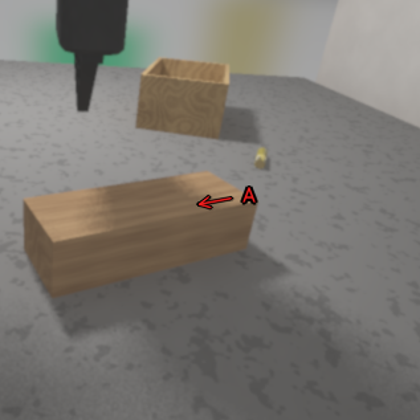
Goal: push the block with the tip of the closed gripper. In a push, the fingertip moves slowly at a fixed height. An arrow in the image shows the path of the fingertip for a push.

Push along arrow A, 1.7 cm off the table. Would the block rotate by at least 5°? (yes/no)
no
